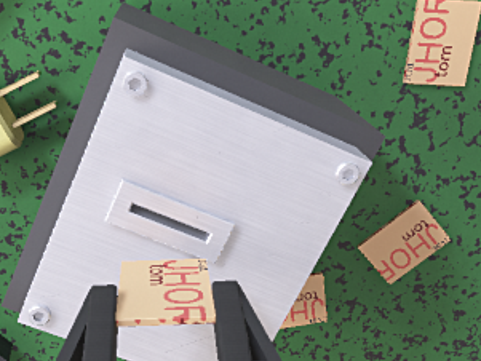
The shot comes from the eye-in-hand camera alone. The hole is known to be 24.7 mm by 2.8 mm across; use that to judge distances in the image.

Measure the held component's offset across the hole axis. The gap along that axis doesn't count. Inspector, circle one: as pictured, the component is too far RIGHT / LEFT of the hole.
Left

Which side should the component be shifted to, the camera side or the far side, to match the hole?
The camera side, 8.7 mm.

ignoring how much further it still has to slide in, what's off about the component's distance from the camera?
it's too far

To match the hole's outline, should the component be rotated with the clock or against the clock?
with

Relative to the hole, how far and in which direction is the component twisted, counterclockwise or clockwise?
It's twisted 25° counterclockwise.
